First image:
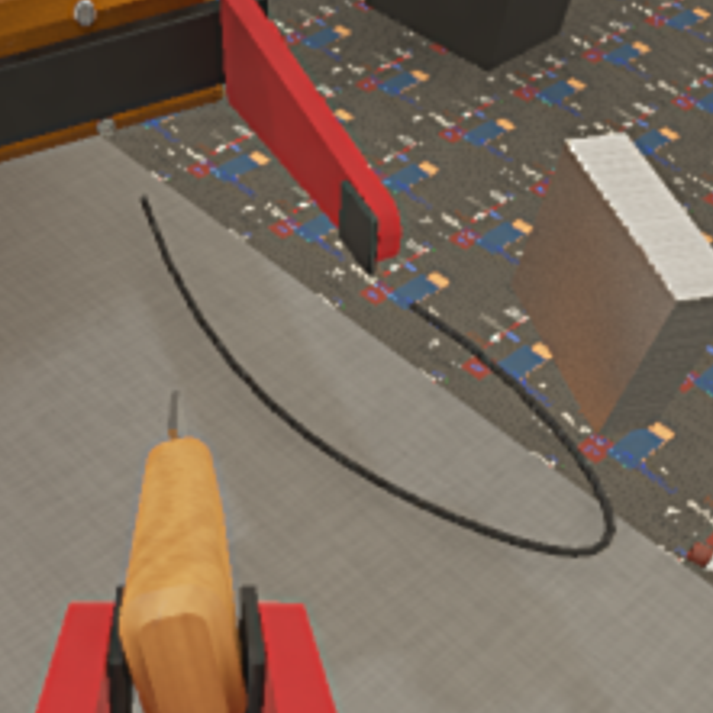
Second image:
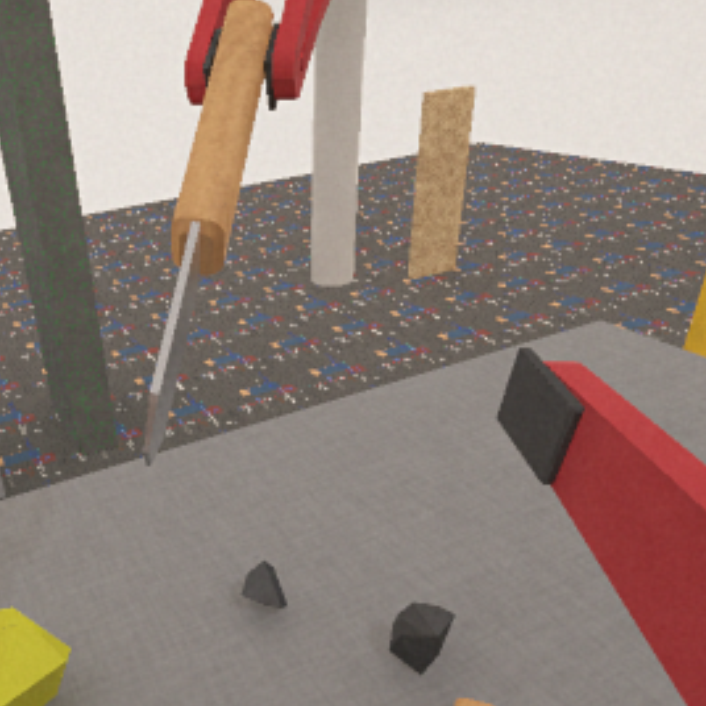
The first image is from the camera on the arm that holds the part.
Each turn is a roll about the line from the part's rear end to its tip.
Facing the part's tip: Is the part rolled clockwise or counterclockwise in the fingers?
clockwise
